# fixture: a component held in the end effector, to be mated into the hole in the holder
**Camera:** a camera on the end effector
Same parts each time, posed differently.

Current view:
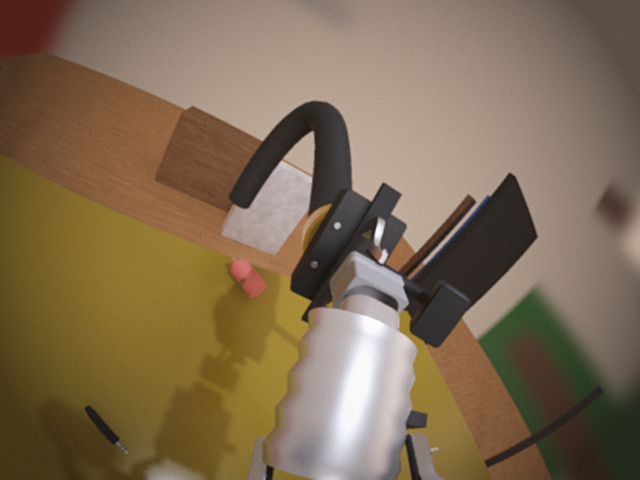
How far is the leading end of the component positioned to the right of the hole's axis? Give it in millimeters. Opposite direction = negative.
-0.8
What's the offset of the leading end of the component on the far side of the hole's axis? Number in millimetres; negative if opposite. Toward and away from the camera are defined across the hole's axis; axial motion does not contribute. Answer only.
-4.1
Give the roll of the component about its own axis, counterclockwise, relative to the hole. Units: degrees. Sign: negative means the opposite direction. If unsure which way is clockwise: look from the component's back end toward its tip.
-1
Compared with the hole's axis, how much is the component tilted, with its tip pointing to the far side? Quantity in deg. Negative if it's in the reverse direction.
-13

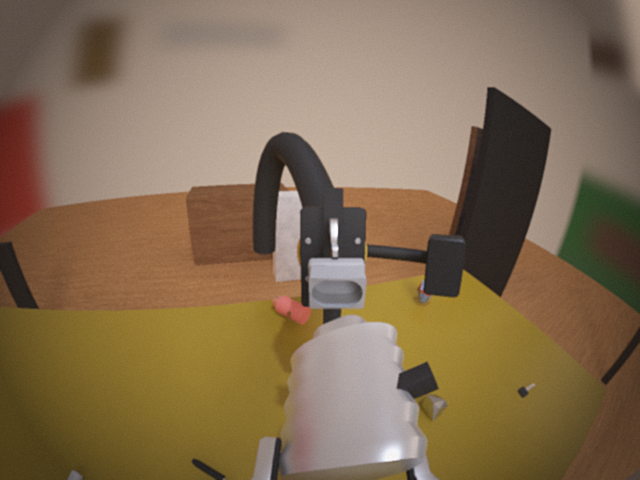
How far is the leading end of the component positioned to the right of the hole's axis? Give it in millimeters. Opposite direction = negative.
+0.6
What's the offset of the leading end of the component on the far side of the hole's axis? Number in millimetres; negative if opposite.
+5.4
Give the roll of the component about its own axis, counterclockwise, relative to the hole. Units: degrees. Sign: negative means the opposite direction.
+30
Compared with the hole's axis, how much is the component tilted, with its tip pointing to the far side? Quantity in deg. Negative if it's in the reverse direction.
0

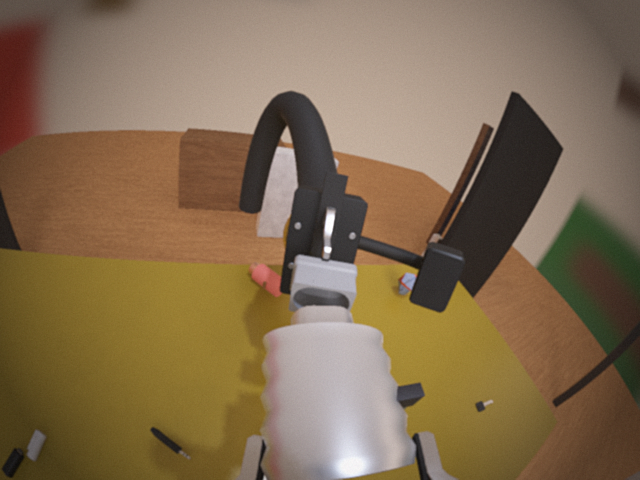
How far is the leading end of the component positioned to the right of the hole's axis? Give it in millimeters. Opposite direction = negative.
+0.7
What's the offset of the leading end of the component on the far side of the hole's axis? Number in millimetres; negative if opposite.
-3.3
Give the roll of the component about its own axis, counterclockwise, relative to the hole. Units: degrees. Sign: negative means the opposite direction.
+1
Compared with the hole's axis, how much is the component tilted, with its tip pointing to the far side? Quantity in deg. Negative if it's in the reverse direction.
-2
